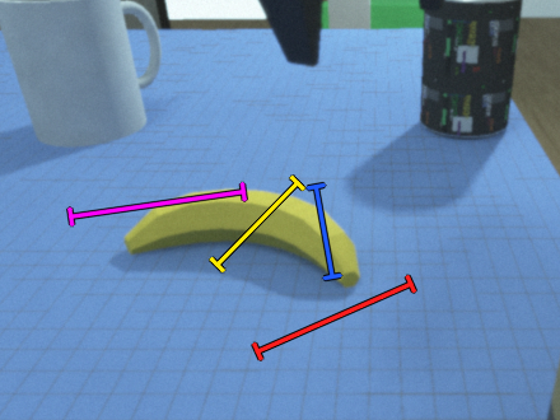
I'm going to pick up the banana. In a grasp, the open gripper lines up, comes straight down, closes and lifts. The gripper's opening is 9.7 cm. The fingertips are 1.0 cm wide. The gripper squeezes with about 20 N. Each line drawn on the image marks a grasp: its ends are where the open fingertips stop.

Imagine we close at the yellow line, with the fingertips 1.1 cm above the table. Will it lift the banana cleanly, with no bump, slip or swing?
Yes.
